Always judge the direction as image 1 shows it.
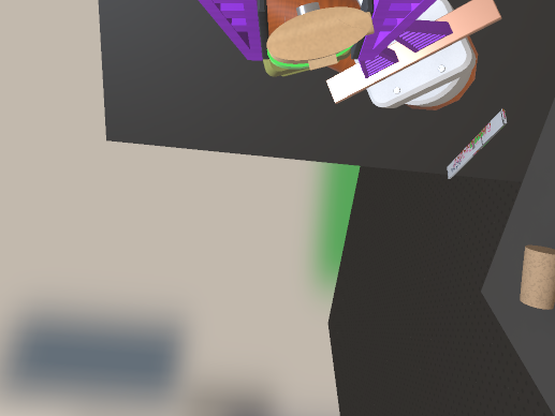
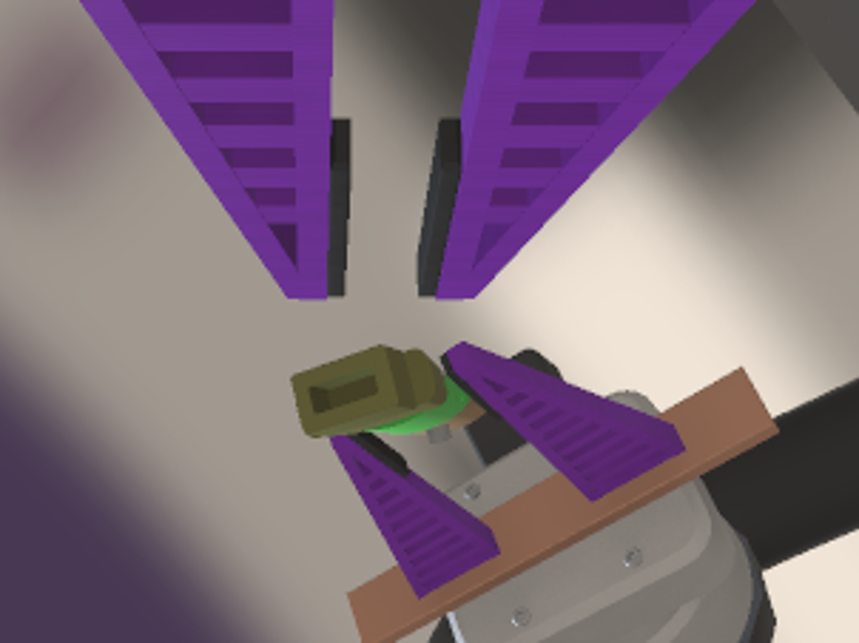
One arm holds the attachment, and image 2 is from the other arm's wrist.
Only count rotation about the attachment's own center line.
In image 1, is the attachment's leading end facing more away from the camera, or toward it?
Away
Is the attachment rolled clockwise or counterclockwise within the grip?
Counterclockwise
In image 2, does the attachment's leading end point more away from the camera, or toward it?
Toward
